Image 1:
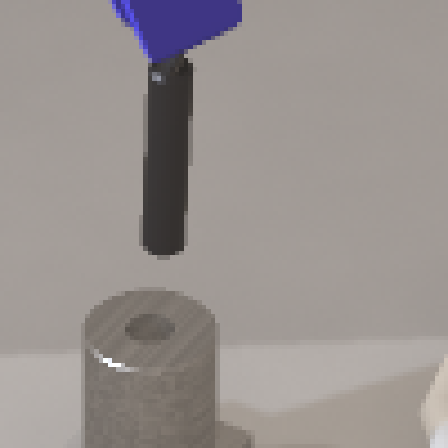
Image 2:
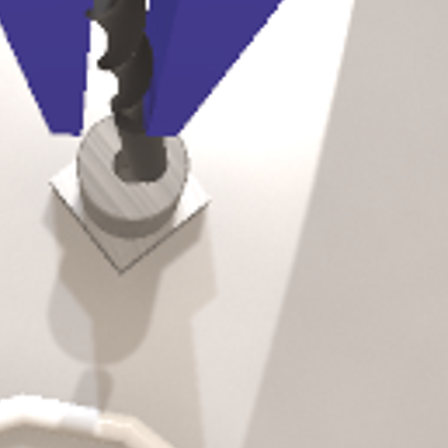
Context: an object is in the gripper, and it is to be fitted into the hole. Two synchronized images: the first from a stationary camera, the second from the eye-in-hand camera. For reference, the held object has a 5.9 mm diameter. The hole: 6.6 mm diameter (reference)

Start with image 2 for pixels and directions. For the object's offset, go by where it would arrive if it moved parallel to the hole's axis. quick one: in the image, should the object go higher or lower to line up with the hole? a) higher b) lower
a

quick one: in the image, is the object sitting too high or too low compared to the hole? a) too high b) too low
b

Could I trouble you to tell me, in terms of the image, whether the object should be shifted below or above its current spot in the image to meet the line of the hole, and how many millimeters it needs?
Above, 3 mm

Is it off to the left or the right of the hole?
right

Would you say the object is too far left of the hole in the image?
No

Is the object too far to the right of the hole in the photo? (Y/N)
Y

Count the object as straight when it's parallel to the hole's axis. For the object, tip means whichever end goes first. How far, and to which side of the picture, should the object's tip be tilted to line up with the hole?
4.9° to the left
